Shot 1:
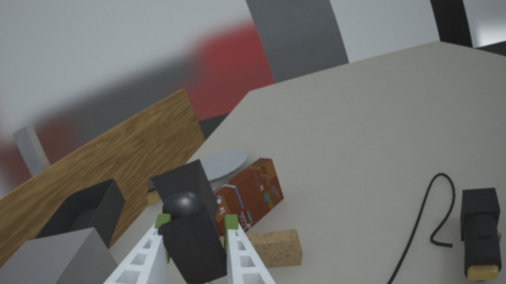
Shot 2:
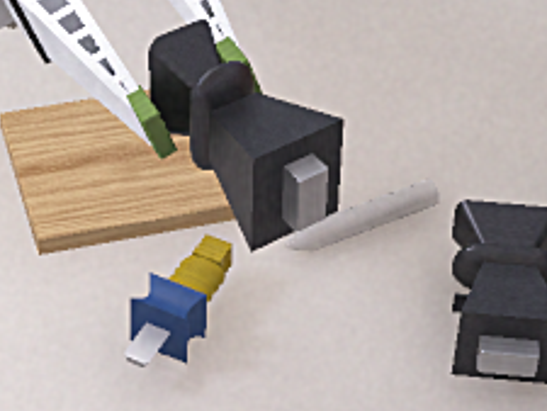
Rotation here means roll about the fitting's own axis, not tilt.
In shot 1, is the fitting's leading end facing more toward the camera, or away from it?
Away
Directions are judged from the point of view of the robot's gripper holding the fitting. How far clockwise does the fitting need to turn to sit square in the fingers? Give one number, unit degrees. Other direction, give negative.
20
